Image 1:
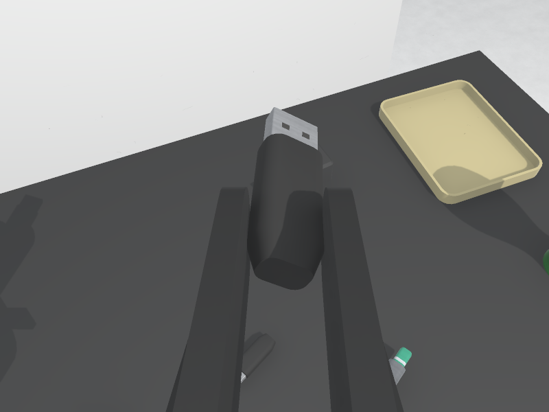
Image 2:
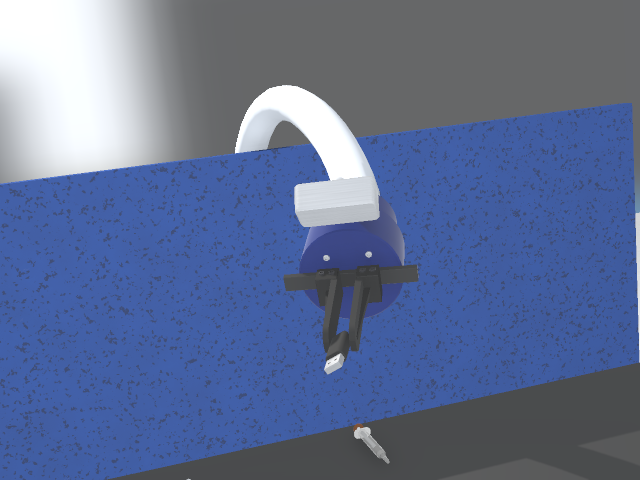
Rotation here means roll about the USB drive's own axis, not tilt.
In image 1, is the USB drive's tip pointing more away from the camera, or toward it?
Away
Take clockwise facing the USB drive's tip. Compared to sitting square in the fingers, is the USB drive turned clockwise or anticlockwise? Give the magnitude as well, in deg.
Anticlockwise, 28°
